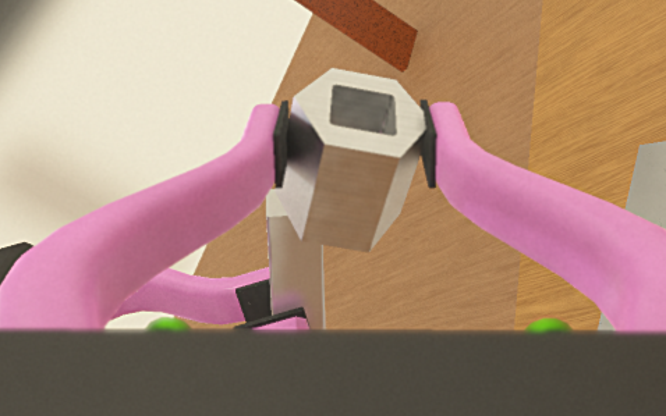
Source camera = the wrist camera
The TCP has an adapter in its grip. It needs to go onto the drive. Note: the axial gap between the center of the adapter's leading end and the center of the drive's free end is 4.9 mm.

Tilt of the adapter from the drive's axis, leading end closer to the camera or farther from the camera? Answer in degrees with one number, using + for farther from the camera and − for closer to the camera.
18

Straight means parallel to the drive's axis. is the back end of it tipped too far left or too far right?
right

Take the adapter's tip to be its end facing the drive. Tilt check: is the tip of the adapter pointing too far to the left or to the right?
left

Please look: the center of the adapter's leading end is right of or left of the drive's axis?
Right

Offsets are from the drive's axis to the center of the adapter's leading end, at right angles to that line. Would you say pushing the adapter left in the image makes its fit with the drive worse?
No

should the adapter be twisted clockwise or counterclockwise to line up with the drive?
counterclockwise

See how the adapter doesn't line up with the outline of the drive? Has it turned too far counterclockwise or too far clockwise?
clockwise

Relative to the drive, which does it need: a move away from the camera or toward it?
away

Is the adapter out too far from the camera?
No
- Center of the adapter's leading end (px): [337, 203]
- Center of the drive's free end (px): [293, 200]
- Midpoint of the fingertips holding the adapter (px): [354, 124]
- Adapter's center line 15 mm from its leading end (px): [351, 152]
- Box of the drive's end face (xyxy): [266, 185, 322, 217]
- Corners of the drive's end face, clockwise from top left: [266, 189], [317, 185], [322, 212], [266, 217]
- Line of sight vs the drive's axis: 61 degrees
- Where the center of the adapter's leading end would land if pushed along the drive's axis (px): [338, 223]
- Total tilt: 21 degrees
